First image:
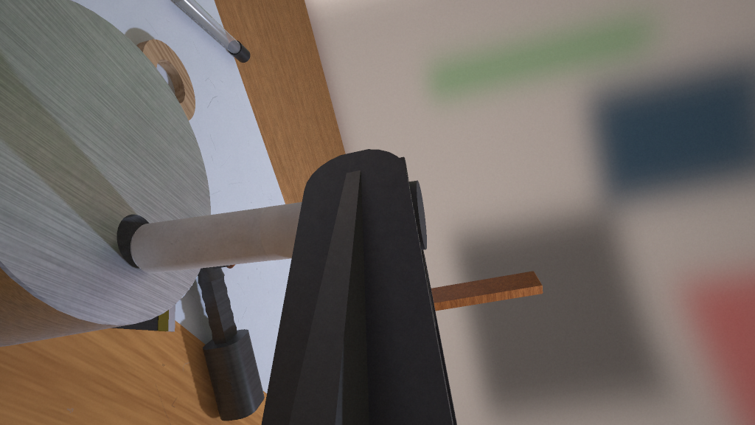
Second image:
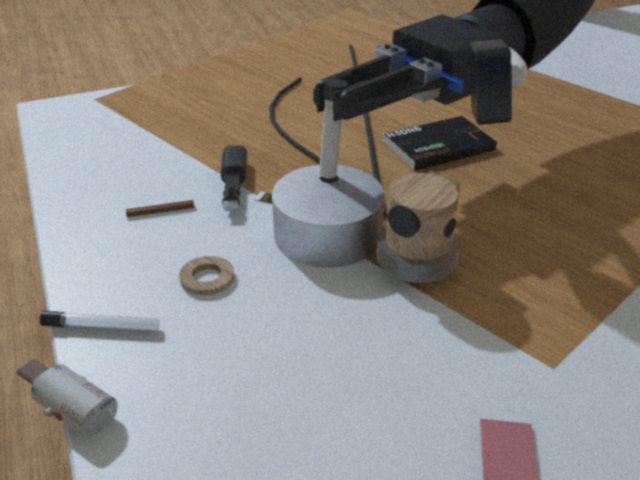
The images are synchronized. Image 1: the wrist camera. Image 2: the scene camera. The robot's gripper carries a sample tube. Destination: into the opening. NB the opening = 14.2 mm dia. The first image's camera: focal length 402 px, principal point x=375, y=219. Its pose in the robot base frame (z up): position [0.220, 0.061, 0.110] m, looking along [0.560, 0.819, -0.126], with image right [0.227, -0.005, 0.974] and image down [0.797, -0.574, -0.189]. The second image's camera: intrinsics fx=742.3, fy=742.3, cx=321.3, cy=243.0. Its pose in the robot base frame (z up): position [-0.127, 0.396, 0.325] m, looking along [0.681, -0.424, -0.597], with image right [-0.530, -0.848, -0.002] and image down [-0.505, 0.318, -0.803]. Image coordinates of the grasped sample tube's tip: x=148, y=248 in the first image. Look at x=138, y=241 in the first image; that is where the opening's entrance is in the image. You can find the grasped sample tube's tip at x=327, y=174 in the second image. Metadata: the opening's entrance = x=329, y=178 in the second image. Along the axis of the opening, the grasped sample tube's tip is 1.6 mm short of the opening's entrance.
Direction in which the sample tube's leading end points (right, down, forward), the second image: [-0.07, 0.84, 0.54]
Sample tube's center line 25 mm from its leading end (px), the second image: x=330, y=144
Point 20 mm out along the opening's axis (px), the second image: x=329, y=154
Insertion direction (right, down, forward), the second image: [0.00, 0.80, 0.60]
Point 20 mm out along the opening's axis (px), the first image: x=209, y=226
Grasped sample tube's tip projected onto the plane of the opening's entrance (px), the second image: x=327, y=176
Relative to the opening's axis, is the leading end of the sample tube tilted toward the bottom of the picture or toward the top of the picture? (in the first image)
Up
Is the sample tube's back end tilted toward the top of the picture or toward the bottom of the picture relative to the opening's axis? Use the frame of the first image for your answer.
Down
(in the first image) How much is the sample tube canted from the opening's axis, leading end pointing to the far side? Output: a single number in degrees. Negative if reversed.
4
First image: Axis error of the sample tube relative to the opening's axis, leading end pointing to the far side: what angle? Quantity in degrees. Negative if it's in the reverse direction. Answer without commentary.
4
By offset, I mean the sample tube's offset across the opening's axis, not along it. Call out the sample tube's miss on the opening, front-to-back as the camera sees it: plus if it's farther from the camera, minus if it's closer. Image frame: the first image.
+0.9 mm
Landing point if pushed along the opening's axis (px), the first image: x=142, y=249
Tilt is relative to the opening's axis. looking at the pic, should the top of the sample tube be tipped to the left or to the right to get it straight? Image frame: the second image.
left
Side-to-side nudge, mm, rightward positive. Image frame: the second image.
0.9 mm
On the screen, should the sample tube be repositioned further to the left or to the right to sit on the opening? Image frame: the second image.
It should be repositioned further to the right.
